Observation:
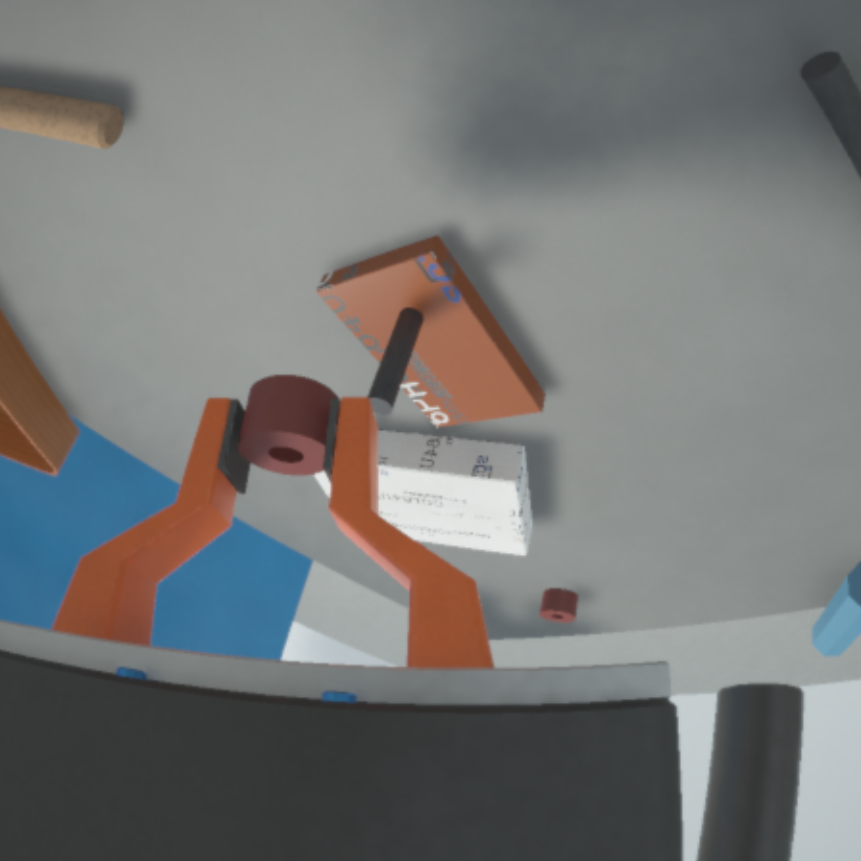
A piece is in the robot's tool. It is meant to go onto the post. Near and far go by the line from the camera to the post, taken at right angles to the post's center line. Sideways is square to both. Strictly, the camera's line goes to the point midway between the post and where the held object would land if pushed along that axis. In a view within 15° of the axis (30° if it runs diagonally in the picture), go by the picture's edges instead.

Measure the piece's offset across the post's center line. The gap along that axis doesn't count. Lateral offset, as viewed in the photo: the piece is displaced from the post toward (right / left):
Left

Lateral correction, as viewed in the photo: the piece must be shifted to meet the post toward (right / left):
Right

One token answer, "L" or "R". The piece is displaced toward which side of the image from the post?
L

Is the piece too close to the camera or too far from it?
Too close

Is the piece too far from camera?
No

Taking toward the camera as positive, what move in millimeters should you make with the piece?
-8.6 mm

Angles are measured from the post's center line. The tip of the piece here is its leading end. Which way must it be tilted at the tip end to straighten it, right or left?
right

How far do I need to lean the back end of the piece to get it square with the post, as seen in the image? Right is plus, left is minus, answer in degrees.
-12°
